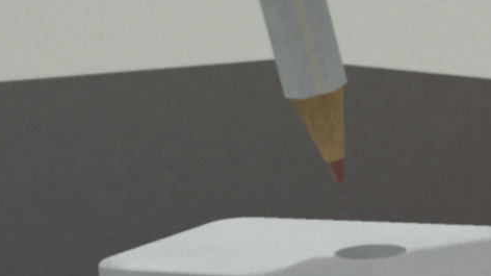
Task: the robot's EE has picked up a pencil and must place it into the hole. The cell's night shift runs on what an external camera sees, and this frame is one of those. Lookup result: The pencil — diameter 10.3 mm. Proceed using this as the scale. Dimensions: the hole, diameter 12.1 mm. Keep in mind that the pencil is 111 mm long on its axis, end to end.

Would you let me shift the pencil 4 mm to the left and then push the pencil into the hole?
No. That move goes the wrong way. Swing the pencil's top 10.8 deg to the right and 6.3 deg further from the camera, pivoting on its lower end. Shift the pencil 4 mm to the right. Then push it straight in.
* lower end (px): [340, 181]
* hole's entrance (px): [370, 251]
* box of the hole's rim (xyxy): [334, 244, 406, 259]
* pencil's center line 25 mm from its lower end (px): [301, 34]
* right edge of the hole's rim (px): [406, 249]
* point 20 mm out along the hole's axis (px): [363, 131]
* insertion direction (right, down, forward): [0.05, 0.98, 0.18]
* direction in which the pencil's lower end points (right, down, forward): [0.22, 0.93, 0.29]
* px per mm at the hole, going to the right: 6.0
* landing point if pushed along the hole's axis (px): [344, 252]
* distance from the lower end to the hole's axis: 4 mm
